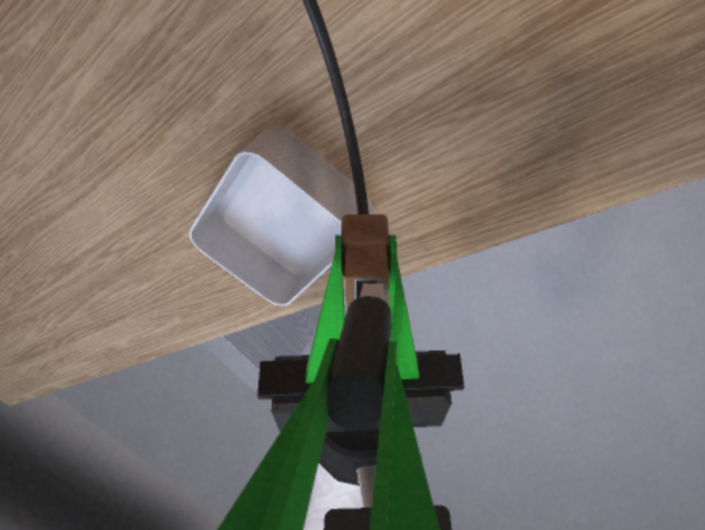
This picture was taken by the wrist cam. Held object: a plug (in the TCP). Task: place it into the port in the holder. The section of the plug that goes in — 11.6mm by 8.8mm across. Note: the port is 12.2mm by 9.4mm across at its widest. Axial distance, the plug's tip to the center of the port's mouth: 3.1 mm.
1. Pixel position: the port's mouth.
(367, 293)
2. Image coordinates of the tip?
(373, 299)
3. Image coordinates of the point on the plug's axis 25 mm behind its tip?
(366, 335)
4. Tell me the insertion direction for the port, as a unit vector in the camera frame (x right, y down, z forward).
[-0.11, -0.66, 0.74]
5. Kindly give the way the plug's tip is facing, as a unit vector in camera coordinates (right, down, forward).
[-0.01, -0.35, 0.94]
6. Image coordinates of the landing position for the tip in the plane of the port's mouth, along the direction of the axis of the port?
(372, 293)
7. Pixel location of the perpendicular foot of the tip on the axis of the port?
(367, 299)
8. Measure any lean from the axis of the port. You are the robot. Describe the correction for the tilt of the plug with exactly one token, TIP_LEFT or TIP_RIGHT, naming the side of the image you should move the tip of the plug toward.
TIP_LEFT
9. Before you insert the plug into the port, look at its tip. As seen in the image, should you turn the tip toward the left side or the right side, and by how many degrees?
The left side, 6 degrees
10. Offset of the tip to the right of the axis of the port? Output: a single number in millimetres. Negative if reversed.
1.9
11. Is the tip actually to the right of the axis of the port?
yes
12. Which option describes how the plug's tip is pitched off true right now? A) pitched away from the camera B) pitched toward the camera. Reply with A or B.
A
